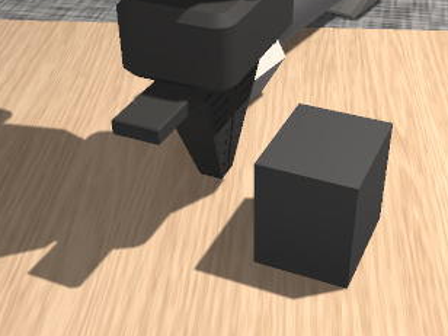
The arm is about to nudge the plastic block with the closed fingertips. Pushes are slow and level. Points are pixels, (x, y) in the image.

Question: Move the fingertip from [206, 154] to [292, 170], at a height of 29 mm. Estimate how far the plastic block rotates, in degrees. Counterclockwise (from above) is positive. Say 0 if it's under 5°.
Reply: 0
